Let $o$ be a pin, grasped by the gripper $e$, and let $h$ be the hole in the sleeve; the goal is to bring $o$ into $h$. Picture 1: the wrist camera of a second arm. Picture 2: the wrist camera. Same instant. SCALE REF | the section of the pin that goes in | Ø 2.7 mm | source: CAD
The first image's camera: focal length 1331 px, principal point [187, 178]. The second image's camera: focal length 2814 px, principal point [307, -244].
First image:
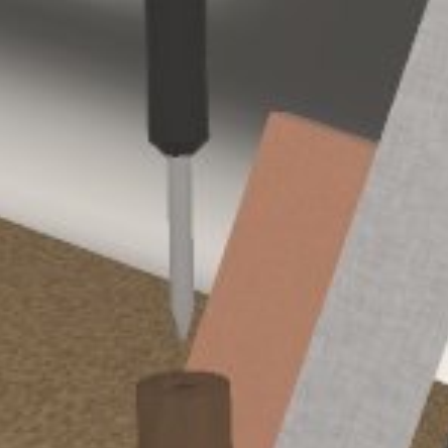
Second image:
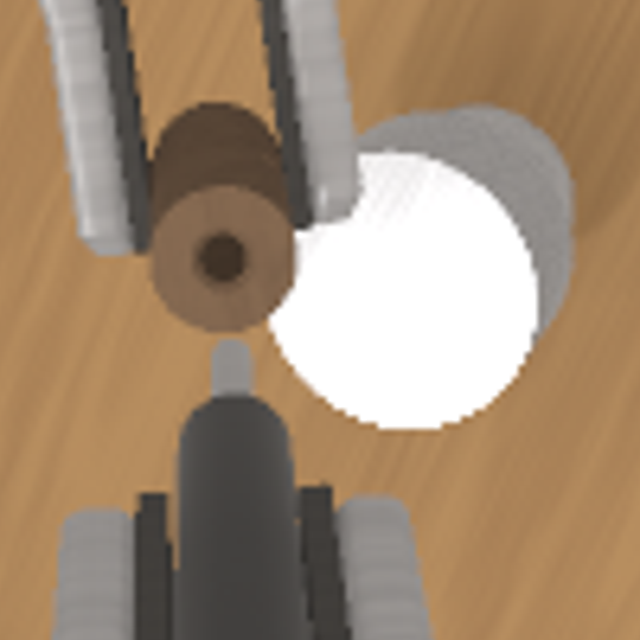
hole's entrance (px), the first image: [182, 383]
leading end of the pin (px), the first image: [183, 341]
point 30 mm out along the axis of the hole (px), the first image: [172, 110]
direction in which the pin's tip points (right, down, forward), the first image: [0.02, 0.99, 0.12]
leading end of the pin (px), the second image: [230, 340]
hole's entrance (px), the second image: [223, 259]
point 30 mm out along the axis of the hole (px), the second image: [233, 386]
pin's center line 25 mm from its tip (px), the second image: [235, 460]
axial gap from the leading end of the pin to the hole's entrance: 3.5 mm
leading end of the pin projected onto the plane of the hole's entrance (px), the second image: [229, 326]
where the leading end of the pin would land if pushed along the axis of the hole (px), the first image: [184, 371]

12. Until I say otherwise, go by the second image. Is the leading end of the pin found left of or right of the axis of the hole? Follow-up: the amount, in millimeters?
0.4 mm right

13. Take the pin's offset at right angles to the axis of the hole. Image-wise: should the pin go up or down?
Up

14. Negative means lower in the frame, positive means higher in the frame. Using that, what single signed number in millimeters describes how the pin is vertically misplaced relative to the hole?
-4.7 mm

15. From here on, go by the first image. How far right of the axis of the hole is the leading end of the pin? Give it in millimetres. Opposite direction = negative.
+0.2
